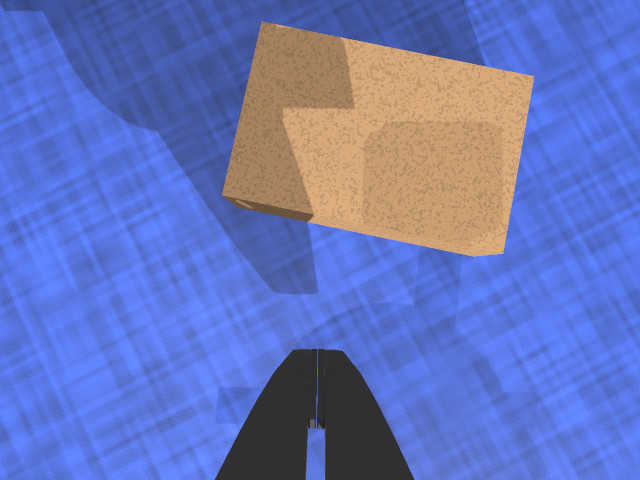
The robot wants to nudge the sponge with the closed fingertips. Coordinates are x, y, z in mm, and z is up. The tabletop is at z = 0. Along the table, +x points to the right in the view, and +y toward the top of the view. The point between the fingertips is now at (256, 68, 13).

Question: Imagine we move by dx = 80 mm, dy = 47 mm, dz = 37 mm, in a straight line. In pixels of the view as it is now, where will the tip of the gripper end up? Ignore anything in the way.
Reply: (613, 204)

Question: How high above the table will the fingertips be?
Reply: 50 mm

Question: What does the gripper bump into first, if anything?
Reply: Nothing
